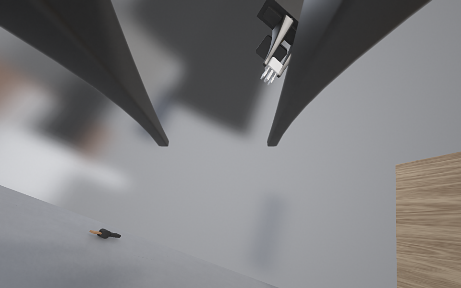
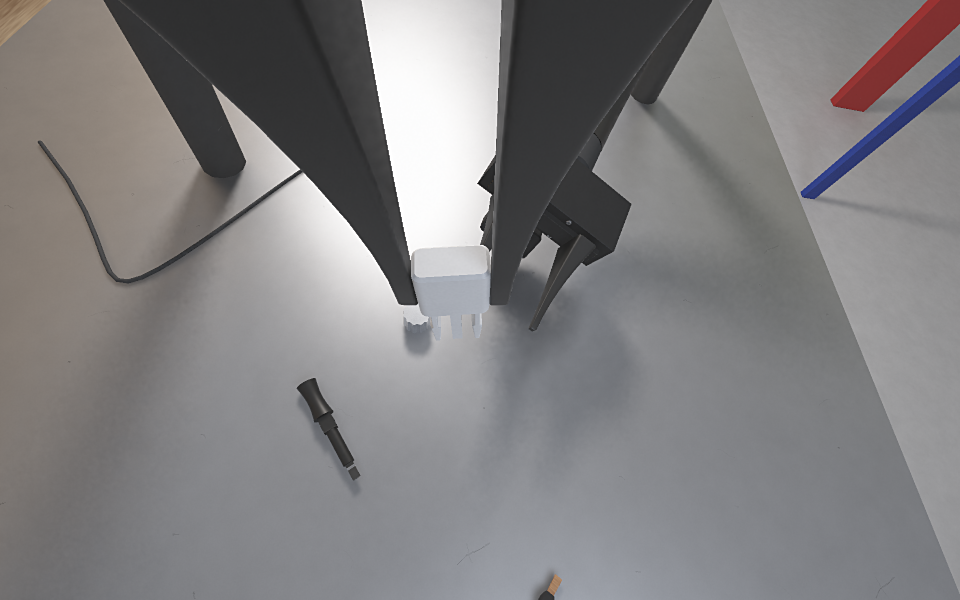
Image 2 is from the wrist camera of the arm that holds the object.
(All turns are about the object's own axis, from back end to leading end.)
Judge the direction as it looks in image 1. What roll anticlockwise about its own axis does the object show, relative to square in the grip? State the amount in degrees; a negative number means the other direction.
-4.0
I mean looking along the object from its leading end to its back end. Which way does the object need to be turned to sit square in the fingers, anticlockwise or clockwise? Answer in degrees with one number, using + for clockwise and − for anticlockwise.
-4.0
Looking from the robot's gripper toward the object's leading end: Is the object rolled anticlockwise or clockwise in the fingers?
Anticlockwise
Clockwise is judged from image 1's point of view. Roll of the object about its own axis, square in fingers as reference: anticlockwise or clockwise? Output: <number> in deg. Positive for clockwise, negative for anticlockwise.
+4.0
